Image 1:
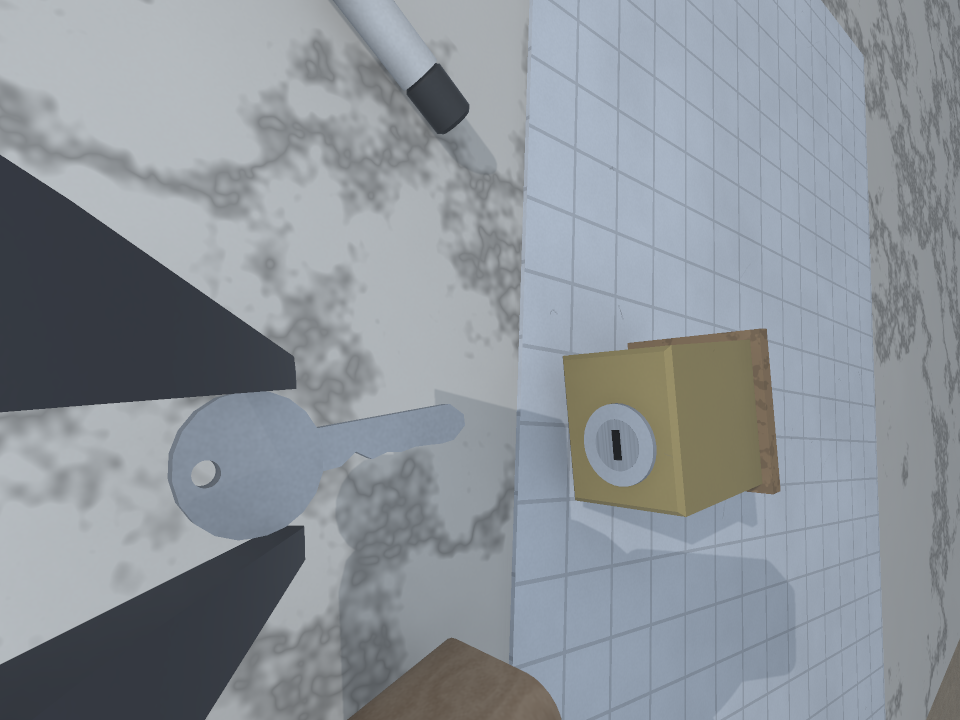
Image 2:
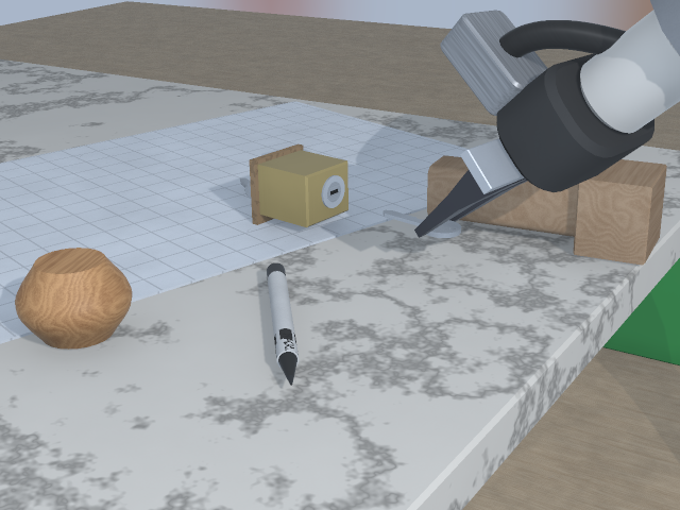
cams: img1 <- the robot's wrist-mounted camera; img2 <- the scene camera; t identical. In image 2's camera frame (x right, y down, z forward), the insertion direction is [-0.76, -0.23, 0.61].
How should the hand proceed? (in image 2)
Swing the held key's back end 3° towards the camera, pivoting on its tip. Move the held key 0.0043 m up in the image and 0.0118 m away from the camera. Then slide it straight in.
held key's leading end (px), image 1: (461, 419)
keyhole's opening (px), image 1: (616, 445)
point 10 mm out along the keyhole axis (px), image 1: (591, 451)
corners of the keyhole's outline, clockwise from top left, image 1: (611, 429), (619, 430), (622, 460), (613, 460)
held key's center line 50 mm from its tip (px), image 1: (182, 477)
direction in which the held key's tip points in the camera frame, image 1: [0.78, -0.11, 0.62]
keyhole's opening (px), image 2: (334, 191)
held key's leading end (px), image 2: (383, 212)
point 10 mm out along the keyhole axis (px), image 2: (346, 195)
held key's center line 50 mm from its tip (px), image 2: (455, 232)
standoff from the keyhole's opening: 0.0498 m
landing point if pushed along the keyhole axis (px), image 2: (320, 195)
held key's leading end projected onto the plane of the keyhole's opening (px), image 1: (615, 395)

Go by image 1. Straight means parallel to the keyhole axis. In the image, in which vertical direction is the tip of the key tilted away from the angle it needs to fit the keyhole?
Up

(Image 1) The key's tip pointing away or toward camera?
toward

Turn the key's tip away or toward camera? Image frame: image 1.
away
